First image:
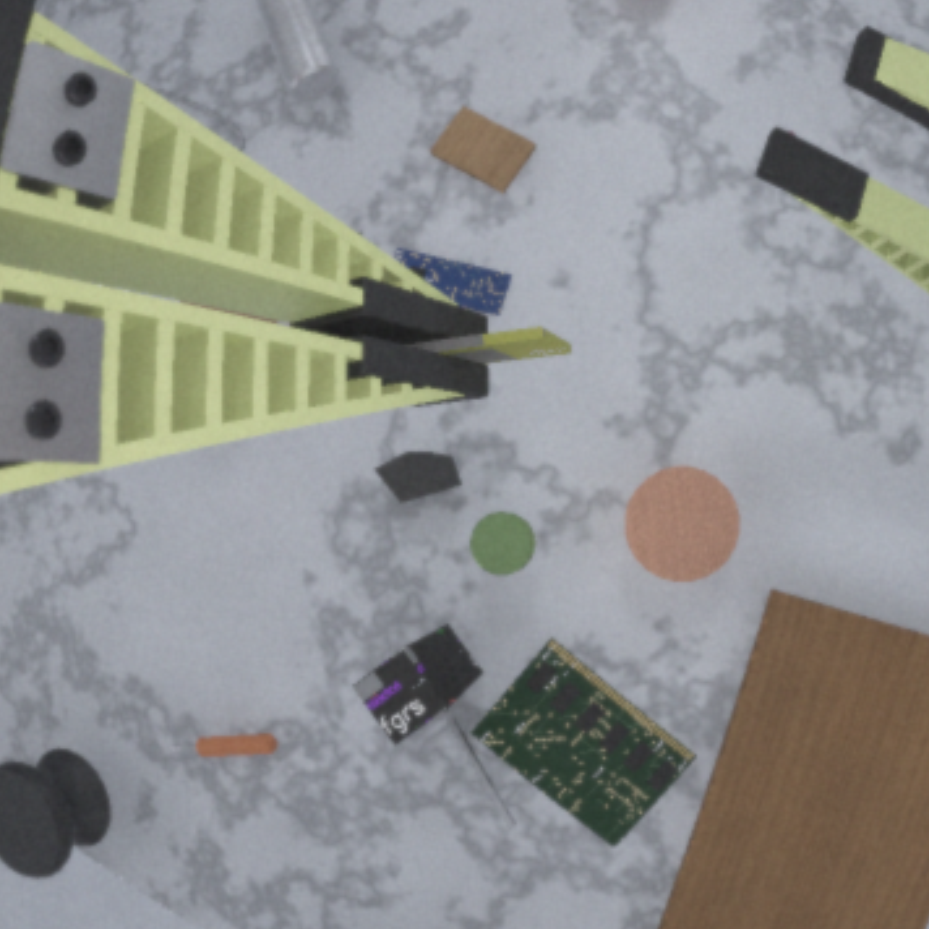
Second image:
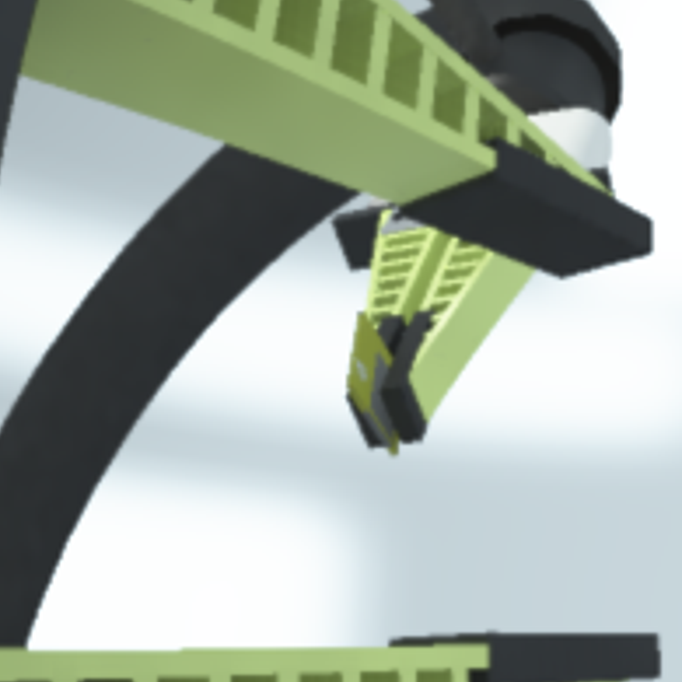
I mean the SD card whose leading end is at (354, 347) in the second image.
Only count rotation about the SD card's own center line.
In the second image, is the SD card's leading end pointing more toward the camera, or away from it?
Toward

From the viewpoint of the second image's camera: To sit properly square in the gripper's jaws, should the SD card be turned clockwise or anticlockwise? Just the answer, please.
Clockwise
